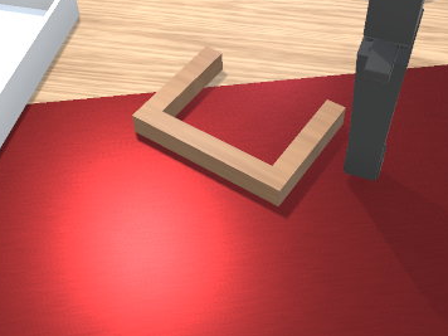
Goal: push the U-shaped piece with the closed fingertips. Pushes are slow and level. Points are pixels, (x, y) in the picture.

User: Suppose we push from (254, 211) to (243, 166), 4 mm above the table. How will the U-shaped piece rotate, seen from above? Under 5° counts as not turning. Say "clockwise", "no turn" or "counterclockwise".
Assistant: counterclockwise
